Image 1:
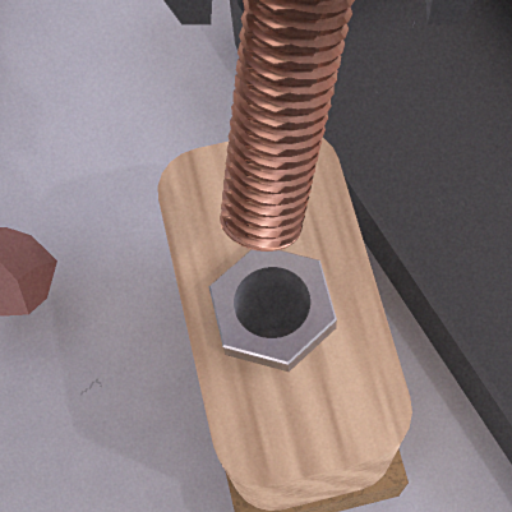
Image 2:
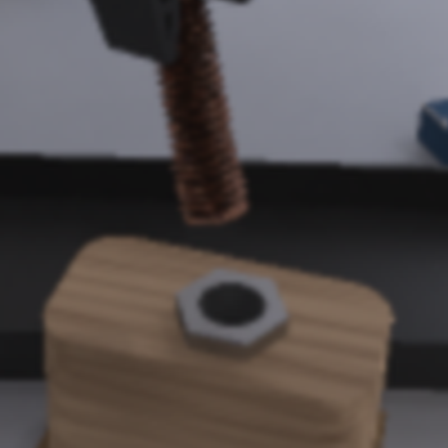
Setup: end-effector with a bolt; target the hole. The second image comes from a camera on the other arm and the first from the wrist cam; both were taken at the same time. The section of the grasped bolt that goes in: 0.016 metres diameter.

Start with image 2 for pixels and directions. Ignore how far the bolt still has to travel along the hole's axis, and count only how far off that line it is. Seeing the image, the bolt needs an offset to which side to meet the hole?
The right
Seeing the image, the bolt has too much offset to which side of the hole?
The left
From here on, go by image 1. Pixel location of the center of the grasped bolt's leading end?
[260, 224]
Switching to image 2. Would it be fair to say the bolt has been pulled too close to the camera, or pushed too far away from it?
pushed
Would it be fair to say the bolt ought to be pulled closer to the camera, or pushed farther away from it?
pulled
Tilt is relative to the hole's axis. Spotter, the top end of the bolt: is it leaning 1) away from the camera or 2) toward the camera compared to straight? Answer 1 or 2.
1
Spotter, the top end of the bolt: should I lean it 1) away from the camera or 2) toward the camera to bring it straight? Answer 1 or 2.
2
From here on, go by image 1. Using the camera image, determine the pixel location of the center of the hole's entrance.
[272, 302]
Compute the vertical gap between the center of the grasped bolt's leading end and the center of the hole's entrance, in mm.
26.0 mm
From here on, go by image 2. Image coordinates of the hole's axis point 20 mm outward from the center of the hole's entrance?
[235, 238]
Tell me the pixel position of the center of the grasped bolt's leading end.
[215, 213]
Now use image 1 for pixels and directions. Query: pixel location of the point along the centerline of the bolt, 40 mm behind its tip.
[295, 20]
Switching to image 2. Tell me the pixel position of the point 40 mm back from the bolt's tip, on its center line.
[184, 49]
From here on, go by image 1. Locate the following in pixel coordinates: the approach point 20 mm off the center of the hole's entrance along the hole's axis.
[267, 262]
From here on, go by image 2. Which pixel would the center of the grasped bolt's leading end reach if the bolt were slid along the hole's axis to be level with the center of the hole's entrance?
[212, 299]
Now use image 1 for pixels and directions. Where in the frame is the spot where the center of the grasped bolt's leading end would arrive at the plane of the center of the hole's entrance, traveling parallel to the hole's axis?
[267, 280]
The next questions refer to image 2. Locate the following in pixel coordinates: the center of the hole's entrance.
[232, 304]
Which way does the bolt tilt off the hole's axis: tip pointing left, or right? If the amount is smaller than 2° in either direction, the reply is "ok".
right
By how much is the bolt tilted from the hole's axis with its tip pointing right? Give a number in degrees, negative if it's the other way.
13.0
